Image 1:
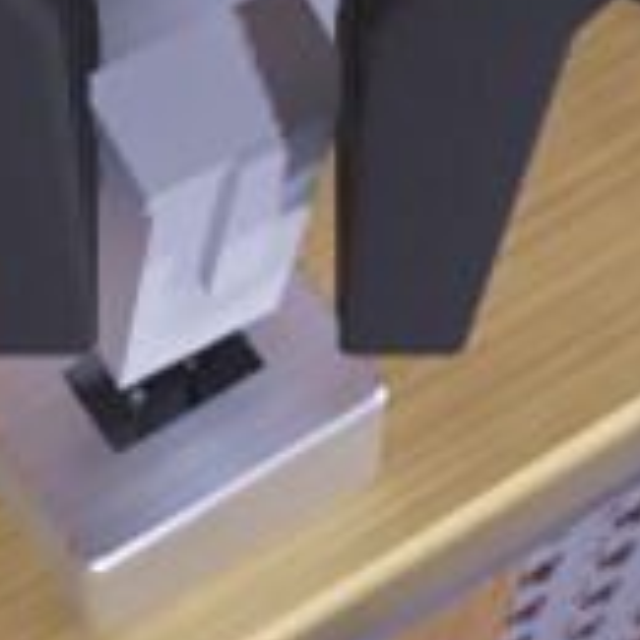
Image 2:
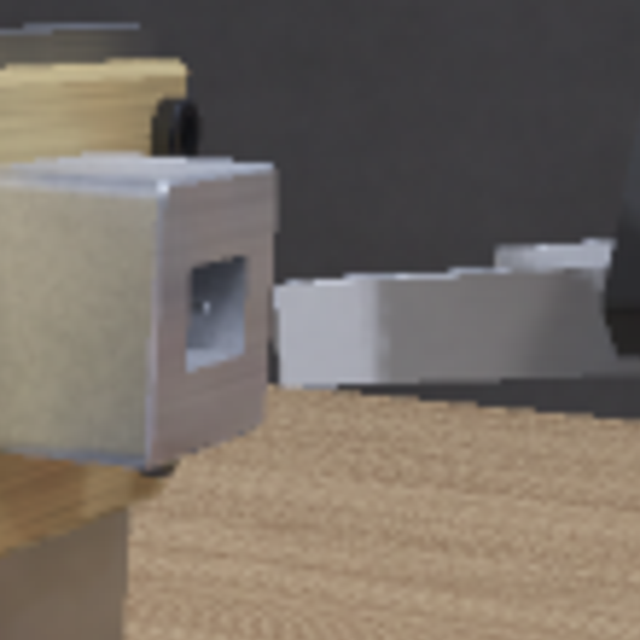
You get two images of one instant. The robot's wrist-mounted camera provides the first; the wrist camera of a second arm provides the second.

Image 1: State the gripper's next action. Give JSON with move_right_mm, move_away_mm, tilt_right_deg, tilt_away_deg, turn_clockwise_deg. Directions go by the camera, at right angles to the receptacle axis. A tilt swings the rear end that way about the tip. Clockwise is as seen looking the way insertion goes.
{"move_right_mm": -0.8, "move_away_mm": -1.2, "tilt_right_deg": -6, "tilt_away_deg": 6, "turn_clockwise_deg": -2}
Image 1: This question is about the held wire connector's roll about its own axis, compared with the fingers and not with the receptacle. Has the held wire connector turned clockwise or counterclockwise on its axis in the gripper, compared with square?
Counterclockwise
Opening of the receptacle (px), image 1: (163, 369)
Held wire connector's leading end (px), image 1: (172, 304)
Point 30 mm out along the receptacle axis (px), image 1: (147, 123)
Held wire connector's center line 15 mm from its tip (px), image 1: (194, 205)
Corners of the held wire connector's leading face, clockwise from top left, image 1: (67, 299), (223, 220), (275, 309), (120, 390)
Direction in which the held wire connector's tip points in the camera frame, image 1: [-0.11, 0.14, 0.98]
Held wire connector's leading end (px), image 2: (306, 331)
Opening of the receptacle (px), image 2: (217, 311)
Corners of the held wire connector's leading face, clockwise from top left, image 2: (271, 285), (333, 278), (339, 376), (278, 387)
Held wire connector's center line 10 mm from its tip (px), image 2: (454, 325)
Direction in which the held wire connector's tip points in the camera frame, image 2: [-0.83, 0.05, 0.56]
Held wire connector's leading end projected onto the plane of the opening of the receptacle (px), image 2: (210, 323)
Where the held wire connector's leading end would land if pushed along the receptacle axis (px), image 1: (174, 351)
